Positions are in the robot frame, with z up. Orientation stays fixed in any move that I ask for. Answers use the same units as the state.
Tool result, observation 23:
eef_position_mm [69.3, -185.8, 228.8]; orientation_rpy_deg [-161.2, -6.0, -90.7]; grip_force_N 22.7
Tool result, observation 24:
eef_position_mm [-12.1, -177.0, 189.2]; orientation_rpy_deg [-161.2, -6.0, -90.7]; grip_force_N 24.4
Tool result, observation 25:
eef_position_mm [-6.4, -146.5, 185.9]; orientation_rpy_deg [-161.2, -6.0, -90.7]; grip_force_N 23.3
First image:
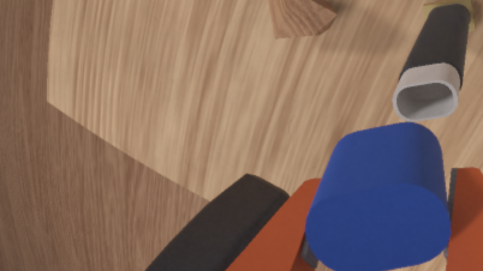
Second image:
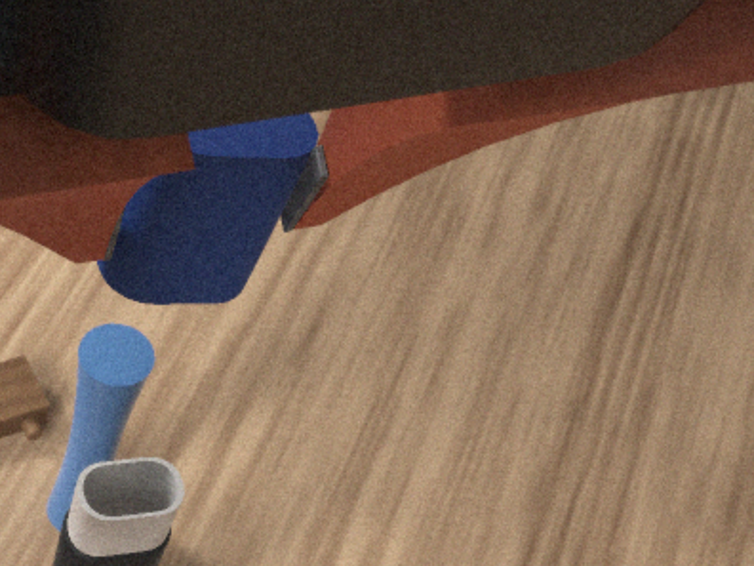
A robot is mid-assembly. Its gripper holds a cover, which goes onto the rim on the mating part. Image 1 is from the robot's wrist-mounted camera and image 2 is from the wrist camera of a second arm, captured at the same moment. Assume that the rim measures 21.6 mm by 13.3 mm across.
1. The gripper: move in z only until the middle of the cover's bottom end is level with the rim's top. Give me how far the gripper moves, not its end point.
[0.0, 0.0, -54.4]
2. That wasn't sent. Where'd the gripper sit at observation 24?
[-12.1, -177.0, 189.2]
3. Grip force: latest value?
23.3 N
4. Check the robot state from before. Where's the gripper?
[-6.4, -146.5, 185.9]
